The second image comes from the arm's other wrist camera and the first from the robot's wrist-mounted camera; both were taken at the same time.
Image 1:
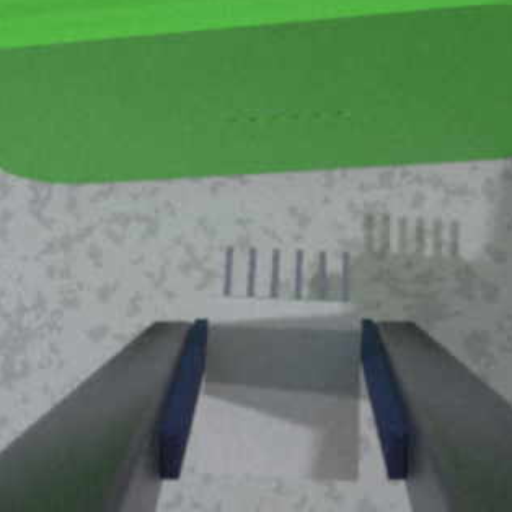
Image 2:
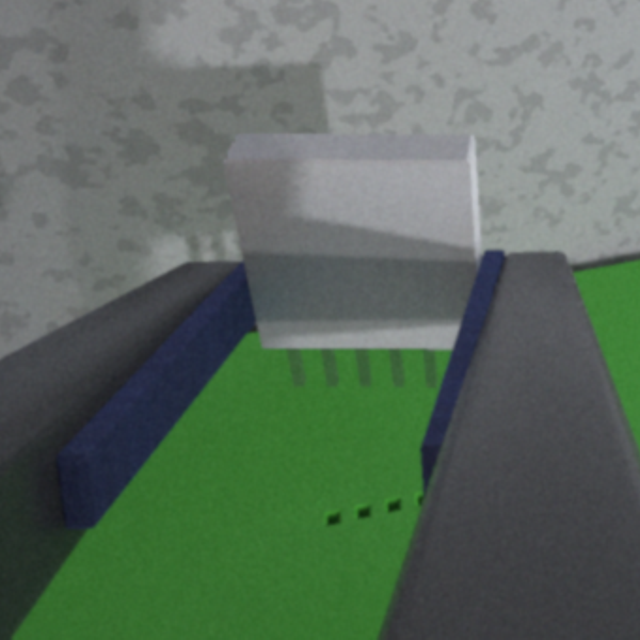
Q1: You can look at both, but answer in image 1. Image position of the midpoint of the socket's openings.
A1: (288, 117)
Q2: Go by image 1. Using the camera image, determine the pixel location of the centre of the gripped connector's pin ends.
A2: (288, 249)
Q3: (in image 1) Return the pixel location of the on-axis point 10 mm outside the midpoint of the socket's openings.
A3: (288, 178)
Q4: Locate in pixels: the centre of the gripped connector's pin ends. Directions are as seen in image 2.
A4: (382, 383)
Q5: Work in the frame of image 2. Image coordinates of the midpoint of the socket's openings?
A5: (408, 501)
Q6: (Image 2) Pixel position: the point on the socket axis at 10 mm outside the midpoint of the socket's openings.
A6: (396, 447)
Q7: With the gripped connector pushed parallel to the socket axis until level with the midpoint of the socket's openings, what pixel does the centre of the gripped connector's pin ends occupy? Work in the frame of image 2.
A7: (408, 501)
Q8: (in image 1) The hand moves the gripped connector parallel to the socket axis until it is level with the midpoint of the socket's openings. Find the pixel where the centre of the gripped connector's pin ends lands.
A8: (287, 117)
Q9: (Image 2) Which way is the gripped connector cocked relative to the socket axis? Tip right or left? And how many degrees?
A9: 3° left
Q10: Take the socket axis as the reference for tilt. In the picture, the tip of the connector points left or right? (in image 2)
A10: left
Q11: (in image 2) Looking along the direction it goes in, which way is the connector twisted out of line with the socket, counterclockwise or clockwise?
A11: It's twisted 13° clockwise out of line.
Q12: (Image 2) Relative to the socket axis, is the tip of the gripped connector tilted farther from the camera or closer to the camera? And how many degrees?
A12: 1° closer
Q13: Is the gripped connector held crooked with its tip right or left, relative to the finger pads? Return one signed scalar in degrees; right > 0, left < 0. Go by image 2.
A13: -3
